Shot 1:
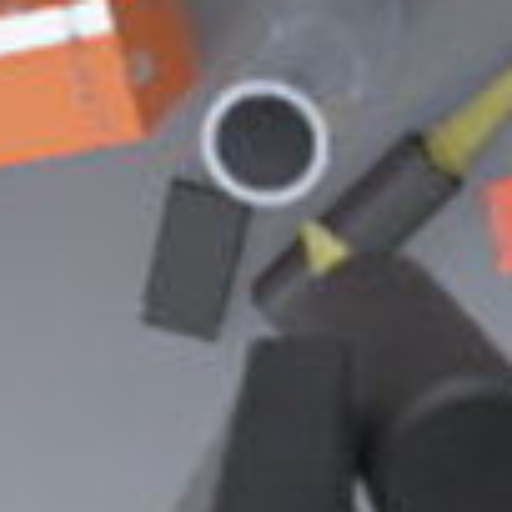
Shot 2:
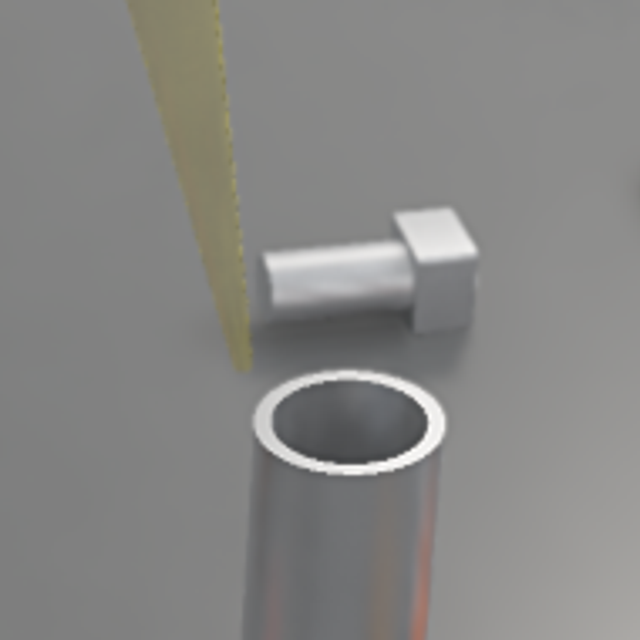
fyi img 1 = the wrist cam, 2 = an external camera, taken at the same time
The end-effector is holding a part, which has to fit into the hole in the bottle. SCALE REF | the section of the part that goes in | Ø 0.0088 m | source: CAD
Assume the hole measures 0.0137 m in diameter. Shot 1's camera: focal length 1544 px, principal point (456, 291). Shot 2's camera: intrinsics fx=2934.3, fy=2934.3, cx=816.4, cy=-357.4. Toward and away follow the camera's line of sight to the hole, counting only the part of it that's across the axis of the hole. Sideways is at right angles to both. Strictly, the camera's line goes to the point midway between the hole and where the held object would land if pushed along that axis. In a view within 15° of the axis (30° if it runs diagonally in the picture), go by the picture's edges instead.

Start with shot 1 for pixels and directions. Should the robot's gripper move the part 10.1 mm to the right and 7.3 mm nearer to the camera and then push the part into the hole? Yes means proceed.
No. That move goes the wrong way. Swing the part's rear end 10° to the left and 11° further from the camera, pivoting on its tip. Shift the part 10.1 mm to the left and 7.3 mm nearer to the camera. Then push it straight in.
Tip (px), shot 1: (309, 226)
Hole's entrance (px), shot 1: (265, 143)
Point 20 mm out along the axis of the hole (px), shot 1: (240, 182)
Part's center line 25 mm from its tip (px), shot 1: (335, 266)
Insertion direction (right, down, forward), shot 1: [0.03, -0.32, 0.95]
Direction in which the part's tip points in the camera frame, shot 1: [-0.22, -0.23, 0.95]
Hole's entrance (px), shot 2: (349, 421)
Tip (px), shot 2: (243, 366)
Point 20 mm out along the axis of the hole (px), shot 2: (364, 214)
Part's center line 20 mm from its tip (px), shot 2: (208, 187)
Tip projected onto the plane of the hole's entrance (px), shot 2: (243, 369)
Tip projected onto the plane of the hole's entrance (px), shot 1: (309, 225)
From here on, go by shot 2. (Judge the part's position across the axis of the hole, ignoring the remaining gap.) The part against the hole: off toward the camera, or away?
away
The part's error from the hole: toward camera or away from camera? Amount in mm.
Away from camera, 8.0 mm.
